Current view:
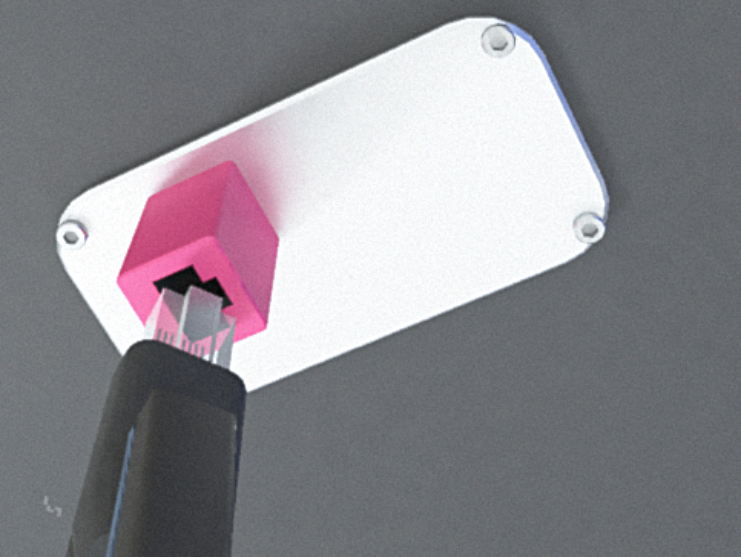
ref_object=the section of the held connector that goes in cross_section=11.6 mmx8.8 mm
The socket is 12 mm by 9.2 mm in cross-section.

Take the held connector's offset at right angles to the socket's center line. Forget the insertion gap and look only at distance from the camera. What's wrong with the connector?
Too far from the camera.
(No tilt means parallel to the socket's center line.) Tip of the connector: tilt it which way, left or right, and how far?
2° to the right
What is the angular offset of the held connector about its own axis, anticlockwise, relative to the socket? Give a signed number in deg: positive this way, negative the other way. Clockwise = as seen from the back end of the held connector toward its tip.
36
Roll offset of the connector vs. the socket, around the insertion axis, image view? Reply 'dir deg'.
ccw 36
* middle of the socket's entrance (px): (191, 304)
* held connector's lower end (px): (191, 319)
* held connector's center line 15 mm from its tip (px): (179, 384)
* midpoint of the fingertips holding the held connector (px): (150, 481)
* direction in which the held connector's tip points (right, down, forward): [0.02, -0.39, 0.92]
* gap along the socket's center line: 2.7 mm
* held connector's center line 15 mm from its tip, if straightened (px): (175, 380)
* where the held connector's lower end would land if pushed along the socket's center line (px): (194, 309)
